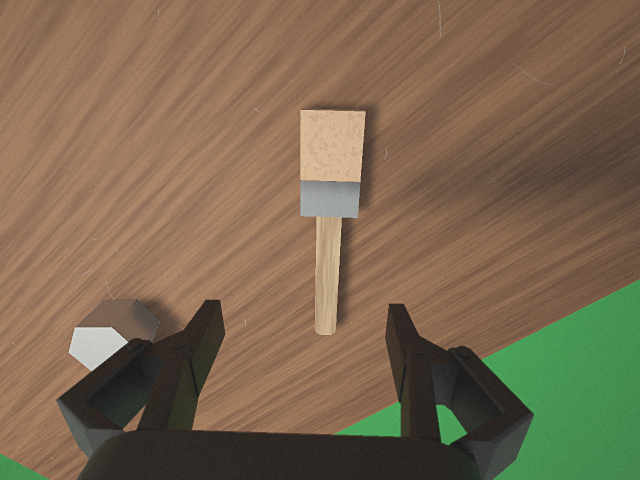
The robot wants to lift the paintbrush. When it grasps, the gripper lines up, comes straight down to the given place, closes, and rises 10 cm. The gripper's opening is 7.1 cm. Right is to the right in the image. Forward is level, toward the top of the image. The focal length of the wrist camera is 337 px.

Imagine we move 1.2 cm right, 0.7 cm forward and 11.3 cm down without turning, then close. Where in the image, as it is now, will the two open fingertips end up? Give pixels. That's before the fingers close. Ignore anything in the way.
[283, 210] and [381, 211]

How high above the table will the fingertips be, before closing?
0.7 cm

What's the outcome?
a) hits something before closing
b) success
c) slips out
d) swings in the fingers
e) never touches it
b

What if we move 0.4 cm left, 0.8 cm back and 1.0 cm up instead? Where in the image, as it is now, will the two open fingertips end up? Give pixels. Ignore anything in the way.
[208, 348] and [377, 352]

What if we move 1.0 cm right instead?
[246, 318] and [410, 322]

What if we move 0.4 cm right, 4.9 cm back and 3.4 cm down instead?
[256, 347] and [377, 350]

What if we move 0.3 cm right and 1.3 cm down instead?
[238, 299] and [389, 302]

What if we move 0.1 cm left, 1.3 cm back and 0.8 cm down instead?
[228, 327] and [378, 331]

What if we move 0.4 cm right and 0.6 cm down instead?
[236, 309] and [393, 312]

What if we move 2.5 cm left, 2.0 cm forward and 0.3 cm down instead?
[160, 273] and [328, 276]

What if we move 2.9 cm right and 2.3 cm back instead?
[291, 358] and [446, 362]
